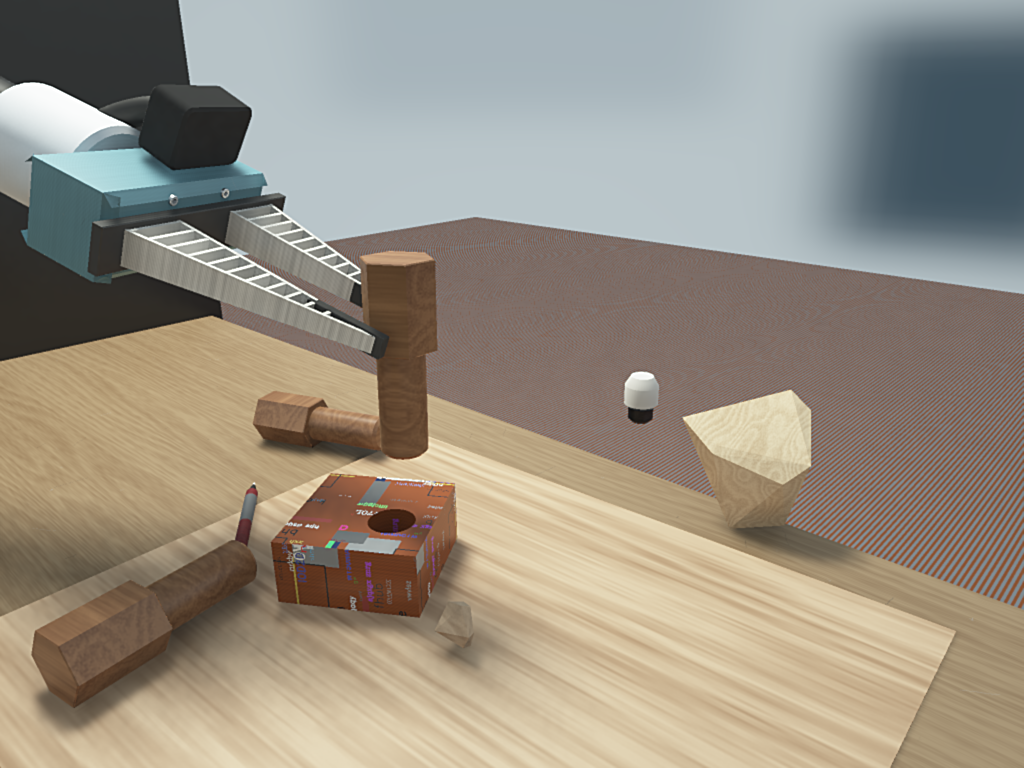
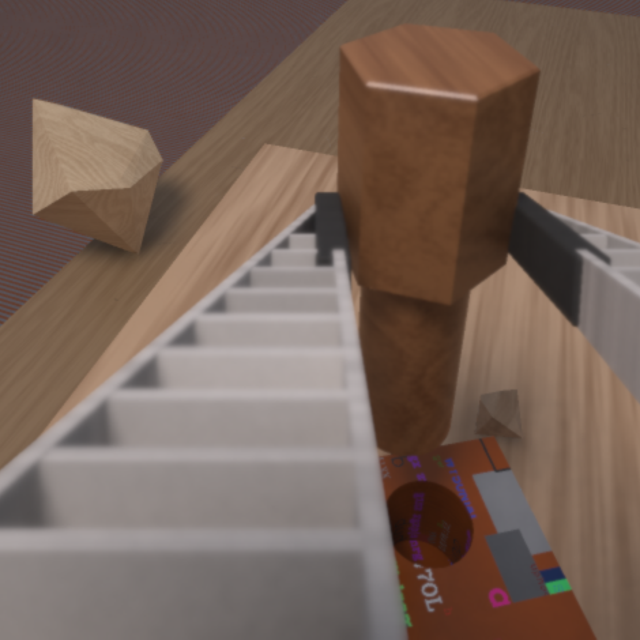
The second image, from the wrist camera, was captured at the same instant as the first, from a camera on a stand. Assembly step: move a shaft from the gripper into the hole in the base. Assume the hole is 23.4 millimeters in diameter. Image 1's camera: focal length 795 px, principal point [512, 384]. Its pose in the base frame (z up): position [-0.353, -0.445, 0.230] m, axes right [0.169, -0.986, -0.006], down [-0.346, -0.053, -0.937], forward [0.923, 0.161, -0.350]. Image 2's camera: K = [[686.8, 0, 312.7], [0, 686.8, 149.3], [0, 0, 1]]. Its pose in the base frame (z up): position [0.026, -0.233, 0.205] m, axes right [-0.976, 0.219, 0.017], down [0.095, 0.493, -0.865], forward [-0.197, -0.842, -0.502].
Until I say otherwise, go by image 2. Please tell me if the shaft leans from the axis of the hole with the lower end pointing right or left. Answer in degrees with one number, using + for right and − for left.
1.1
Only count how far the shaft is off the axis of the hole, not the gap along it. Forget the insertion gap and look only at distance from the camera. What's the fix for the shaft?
Move it toward the camera.
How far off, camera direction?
1.9 mm too far from the camera.
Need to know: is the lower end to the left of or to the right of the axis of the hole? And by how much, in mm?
9.8 mm left
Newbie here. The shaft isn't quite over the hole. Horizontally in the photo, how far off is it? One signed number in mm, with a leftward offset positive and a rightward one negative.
+9.8 mm
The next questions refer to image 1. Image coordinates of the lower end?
[405, 451]
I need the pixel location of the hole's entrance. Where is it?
[391, 520]
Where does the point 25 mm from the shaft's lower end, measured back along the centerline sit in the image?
[403, 402]
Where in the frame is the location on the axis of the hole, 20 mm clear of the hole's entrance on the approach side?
[389, 484]
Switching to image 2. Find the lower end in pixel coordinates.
[401, 420]
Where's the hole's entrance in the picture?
[427, 522]
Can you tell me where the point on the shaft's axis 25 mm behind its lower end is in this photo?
[409, 344]
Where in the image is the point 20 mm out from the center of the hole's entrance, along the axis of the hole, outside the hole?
[436, 473]
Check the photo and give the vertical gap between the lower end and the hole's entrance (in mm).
34.0
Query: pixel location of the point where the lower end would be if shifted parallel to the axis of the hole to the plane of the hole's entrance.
[391, 505]
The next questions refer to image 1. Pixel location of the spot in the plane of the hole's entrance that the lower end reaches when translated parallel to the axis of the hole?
[408, 513]
